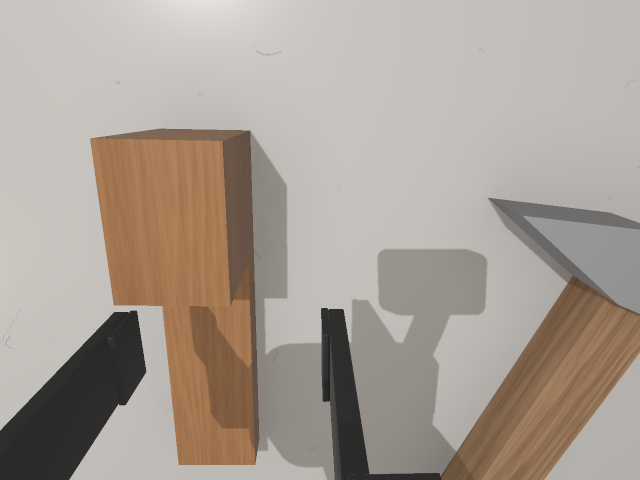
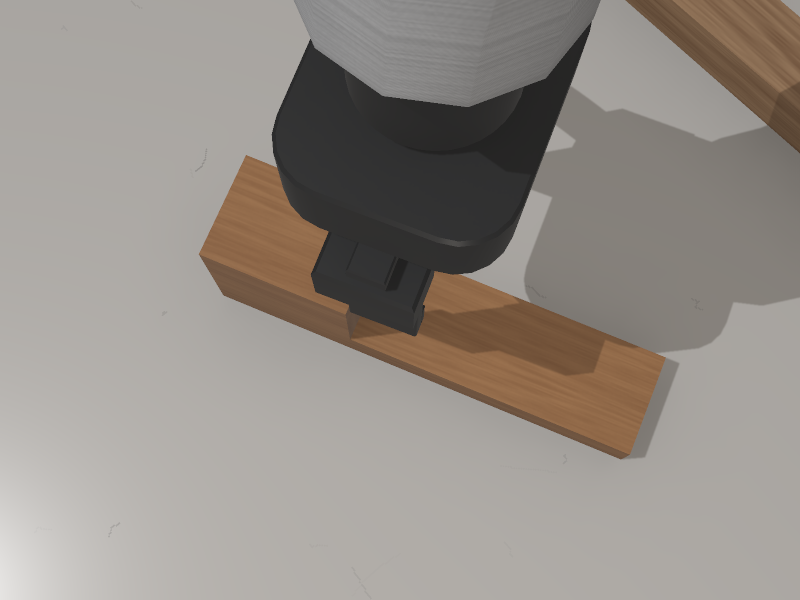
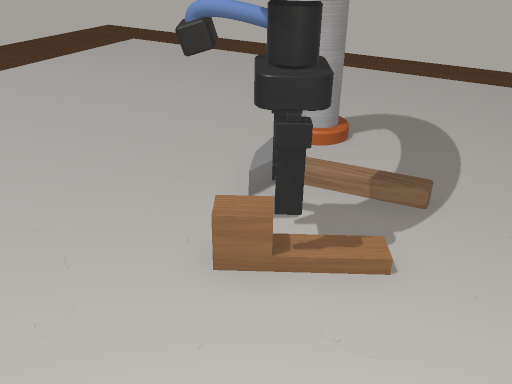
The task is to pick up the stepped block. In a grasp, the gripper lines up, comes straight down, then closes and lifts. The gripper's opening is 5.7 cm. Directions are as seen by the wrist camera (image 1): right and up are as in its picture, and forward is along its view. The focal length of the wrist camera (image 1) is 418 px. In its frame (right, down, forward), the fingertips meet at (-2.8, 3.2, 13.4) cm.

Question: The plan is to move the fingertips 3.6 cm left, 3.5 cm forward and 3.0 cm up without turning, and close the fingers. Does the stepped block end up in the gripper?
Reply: No

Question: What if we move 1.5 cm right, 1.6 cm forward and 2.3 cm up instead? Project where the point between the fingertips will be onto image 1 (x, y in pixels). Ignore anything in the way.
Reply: (284, 265)

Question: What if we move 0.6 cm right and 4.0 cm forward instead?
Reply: (267, 316)

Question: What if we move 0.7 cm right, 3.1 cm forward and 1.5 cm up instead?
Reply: (267, 282)

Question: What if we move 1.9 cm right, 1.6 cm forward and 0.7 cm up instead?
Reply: (293, 310)

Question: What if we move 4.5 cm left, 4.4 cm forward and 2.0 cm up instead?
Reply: (148, 268)

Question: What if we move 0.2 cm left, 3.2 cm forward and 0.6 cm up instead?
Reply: (244, 305)
